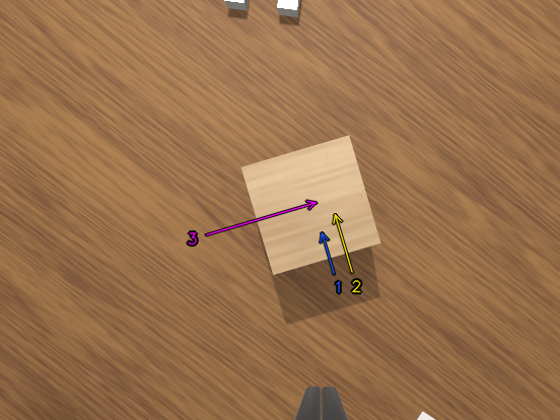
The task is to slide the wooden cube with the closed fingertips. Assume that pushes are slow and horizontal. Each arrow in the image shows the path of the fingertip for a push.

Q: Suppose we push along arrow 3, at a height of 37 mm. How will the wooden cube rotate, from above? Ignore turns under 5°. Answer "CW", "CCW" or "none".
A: none
